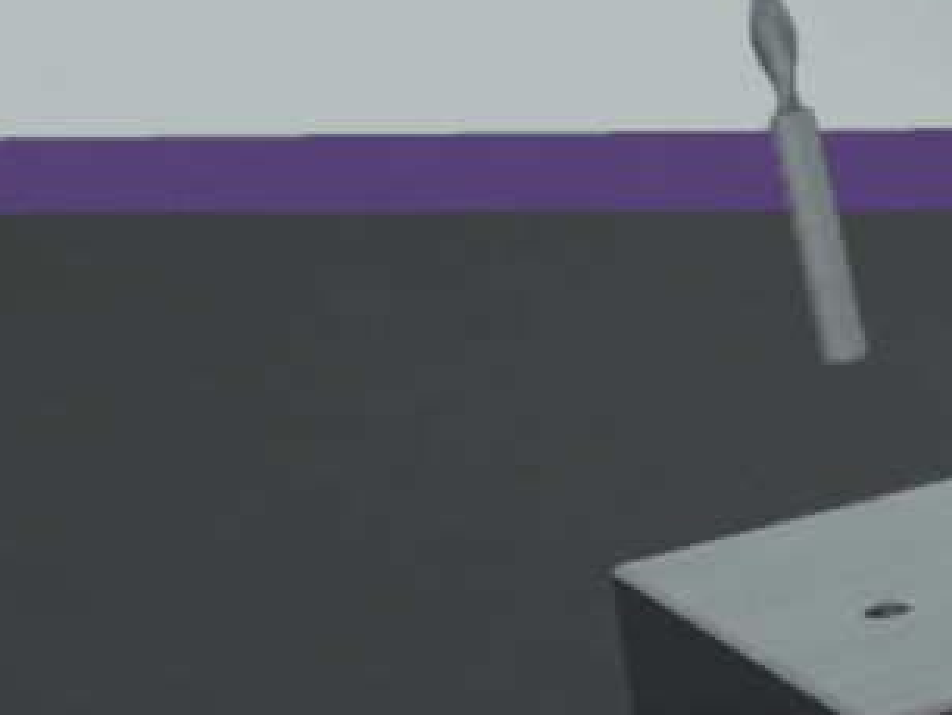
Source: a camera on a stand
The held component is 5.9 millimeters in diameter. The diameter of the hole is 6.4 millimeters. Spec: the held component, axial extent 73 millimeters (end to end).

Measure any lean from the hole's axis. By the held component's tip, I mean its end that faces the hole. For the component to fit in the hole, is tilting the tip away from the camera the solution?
Yes
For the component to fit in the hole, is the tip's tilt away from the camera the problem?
No
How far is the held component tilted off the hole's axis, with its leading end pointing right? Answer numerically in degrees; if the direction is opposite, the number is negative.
4
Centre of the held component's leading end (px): (846, 362)
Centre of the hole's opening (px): (886, 609)
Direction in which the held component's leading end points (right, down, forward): [0.21, 0.97, -0.13]
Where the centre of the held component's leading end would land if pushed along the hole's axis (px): (881, 609)
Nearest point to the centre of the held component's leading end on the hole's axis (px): (850, 362)
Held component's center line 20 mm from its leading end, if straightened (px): (824, 209)
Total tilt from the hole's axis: 19 degrees
